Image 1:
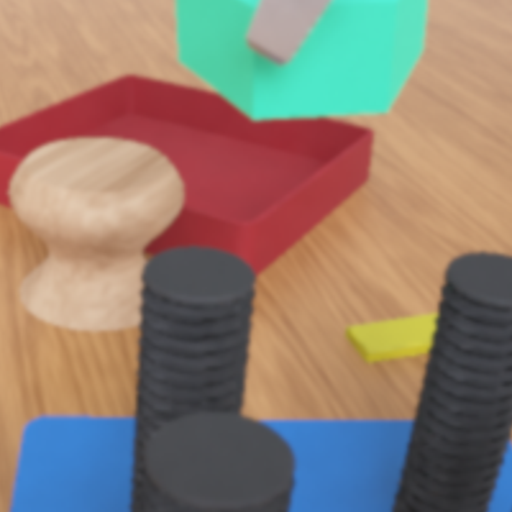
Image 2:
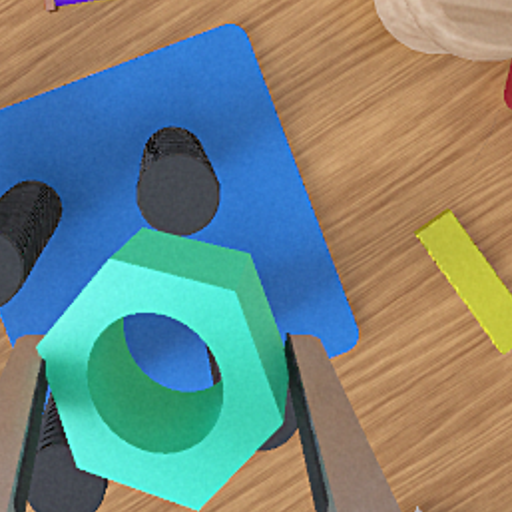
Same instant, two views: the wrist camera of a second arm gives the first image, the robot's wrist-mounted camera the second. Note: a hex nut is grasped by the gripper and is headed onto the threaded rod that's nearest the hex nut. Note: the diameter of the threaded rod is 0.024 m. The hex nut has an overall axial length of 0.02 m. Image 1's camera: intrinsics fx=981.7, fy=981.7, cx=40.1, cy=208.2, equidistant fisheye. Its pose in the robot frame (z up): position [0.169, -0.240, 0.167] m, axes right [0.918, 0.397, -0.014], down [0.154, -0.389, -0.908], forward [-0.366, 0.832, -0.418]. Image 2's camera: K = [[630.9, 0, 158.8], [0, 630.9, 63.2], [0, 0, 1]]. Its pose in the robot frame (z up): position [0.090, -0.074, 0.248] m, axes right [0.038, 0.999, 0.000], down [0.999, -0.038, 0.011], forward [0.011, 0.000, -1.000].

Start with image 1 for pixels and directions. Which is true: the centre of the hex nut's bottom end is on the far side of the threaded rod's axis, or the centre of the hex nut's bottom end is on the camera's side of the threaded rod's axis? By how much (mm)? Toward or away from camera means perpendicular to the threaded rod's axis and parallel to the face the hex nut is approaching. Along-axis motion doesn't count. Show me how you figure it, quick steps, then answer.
Image 1: leading end at (302, 56), threaded rod at (199, 270)
Image 2: leading end at (180, 331), threaded rod at (178, 195)
Let g be the gap along the axis, d the offset away from image 1's camera, and s the offset to the right in image 1
s ≈ 16.5 mm
In image 1 it looks 38.7 mm out along the axis: 0.88 g + 0.47 d - 0.02 s = 38.7
In image 2 it looks -3.6 mm across the axis (right is positive): 1.0 d + 0.08 s = -3.6
Solving: g = 47.0 mm, d = -4.9 mm
=> camera's side, 4.9 mm
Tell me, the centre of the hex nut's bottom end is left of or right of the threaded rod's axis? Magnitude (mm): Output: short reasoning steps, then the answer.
Leading end at (302, 56), threaded rod at (199, 270)
Gap along the axis ≈ 46.9 mm
Pushed straight on, it lands at (280, 289)
Its miss has a component of 83.1 px right
Scale that way ≈ 5.02 px/mm
Offset = 83.1 / 5.02 = 16.6 mm
=> right, 16.6 mm
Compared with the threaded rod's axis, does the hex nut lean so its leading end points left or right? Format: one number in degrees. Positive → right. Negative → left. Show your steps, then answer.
Leading end at (302, 56)
10 mm back along its center line: (304, 6)
If it were straight, that would be at (306, 1)
The difference has a component of 2.7 px left
At about 5.74 px/mm, that's 2.7 / 5.74 = 0.5 mm
Its tail end leans asin(0.5 / 10) = 3° that way, so its leading end points right
=> +3
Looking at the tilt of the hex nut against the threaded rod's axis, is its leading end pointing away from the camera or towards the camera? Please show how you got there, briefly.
If it were straight, the hex nut would be seen about 75° from end-on
It's seen about 60° from end-on
Its tail end leans 75 - 60 = 15° towards the camera, so its leading end points away from the camera
=> away
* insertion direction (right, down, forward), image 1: [0.01, 0.91, 0.42]
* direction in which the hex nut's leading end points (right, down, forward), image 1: [0.12, 0.77, 0.62]
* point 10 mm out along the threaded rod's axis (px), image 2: (180, 204)
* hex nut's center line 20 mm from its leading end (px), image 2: (153, 381)
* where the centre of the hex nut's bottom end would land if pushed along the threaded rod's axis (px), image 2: (174, 257)
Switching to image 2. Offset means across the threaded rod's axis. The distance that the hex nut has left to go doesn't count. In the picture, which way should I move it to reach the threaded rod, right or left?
right
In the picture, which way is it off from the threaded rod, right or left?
left
